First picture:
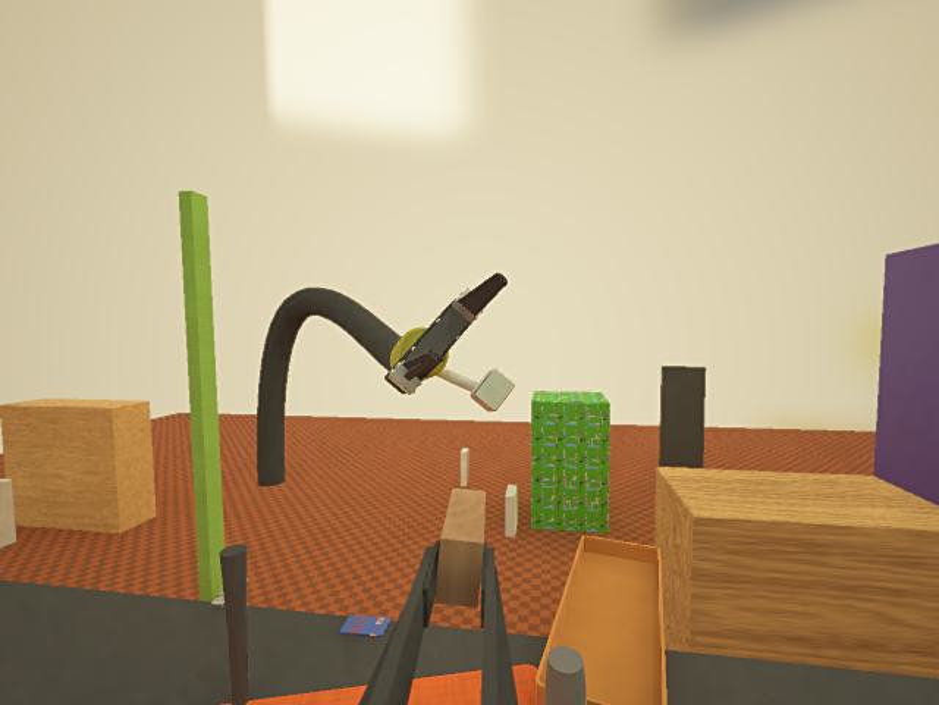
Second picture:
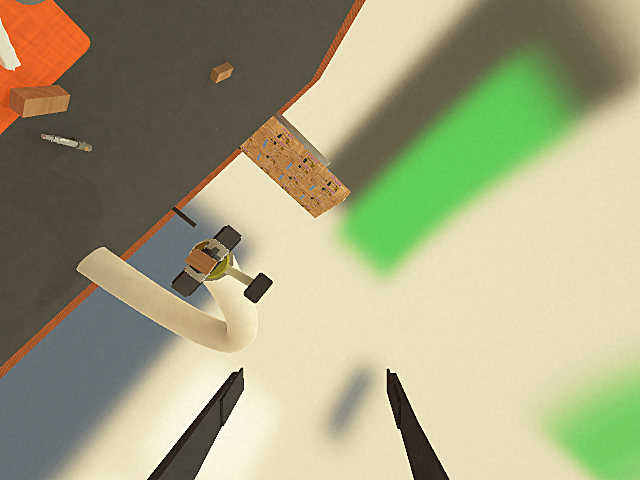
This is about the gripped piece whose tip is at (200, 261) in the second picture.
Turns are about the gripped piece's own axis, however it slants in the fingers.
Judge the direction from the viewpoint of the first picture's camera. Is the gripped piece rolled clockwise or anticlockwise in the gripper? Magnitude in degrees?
clockwise, 6°
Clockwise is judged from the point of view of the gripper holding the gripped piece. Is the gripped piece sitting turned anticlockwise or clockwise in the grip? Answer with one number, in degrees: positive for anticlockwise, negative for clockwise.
-6
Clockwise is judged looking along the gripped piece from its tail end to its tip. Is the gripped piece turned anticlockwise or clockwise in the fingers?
clockwise
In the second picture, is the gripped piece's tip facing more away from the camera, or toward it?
toward
